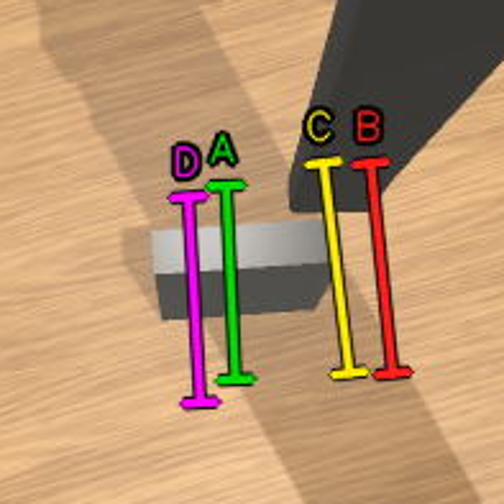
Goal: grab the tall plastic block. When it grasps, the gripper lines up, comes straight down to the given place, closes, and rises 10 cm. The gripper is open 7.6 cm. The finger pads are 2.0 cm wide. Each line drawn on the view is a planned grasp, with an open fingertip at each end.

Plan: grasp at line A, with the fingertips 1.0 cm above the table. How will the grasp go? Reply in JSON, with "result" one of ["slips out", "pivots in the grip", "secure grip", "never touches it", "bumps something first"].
{"result": "secure grip"}
